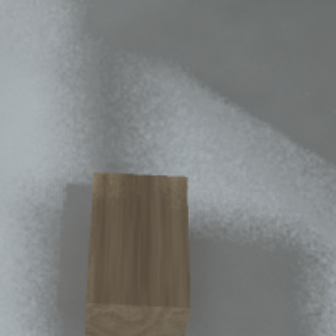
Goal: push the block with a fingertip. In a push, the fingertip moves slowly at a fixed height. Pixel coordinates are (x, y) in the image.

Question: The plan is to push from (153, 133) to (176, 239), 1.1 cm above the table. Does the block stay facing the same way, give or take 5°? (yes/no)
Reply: no

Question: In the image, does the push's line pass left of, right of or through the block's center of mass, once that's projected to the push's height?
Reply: Right of it

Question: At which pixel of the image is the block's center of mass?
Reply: (137, 254)
